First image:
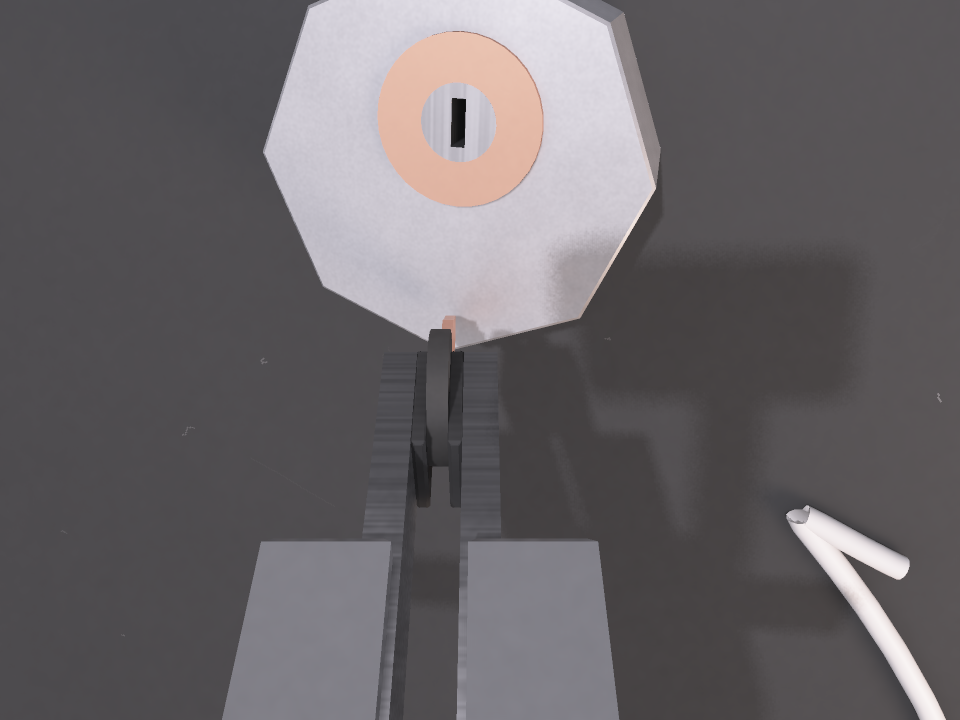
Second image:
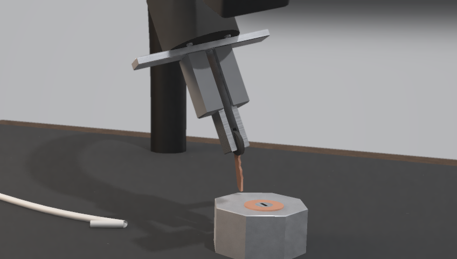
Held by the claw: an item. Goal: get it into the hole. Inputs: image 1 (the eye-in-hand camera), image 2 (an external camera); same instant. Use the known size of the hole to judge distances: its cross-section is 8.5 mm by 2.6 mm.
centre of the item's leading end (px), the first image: (450, 321)
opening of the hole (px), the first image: (458, 123)
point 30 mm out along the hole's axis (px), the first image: (408, 158)
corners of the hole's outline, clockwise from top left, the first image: (451, 97), (466, 98), (464, 147), (450, 146)
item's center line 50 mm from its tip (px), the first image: (437, 417)
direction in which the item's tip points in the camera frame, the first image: [0.00, -0.31, 0.95]
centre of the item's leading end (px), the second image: (241, 190)
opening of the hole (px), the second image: (263, 204)
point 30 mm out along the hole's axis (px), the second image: (265, 165)
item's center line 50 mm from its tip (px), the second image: (235, 134)
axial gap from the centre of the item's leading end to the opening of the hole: 0.2 cm
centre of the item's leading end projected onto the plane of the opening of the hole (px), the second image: (241, 193)
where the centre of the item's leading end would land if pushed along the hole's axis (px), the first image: (453, 316)
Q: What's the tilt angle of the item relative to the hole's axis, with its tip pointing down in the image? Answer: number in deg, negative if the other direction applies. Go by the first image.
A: 8
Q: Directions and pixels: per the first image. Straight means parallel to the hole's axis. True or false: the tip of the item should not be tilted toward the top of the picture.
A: False
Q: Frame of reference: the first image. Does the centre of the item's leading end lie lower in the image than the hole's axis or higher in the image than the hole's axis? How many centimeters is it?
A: lower, 3.8 cm
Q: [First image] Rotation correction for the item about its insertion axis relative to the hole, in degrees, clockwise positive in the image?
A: +3
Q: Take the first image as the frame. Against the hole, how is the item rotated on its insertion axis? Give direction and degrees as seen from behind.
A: Anticlockwise 3°
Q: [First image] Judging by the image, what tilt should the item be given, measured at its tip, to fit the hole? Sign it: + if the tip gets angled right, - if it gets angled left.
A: 13°
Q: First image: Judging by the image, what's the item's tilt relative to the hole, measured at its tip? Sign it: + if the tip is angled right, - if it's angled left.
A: -13°
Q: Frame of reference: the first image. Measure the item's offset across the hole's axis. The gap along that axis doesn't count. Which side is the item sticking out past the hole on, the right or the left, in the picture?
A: left
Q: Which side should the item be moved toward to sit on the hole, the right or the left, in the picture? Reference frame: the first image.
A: right
